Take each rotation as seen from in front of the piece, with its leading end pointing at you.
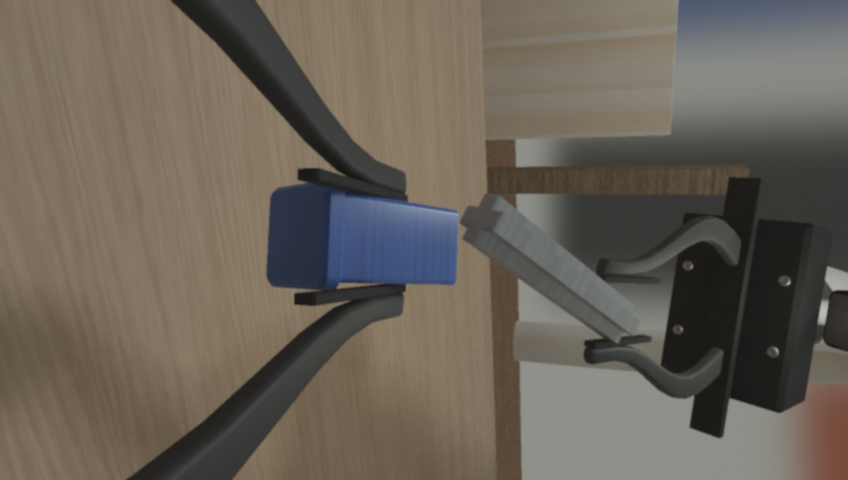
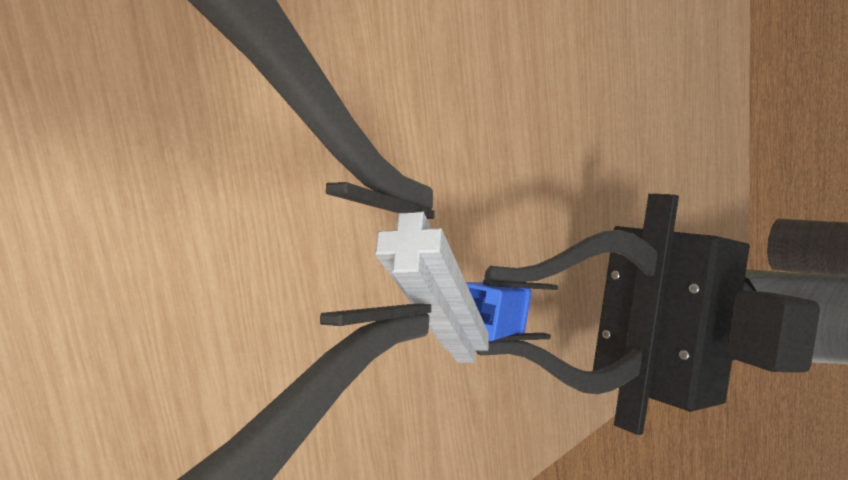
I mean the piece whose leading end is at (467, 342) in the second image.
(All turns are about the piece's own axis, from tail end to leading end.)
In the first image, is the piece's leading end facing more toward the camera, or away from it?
Toward
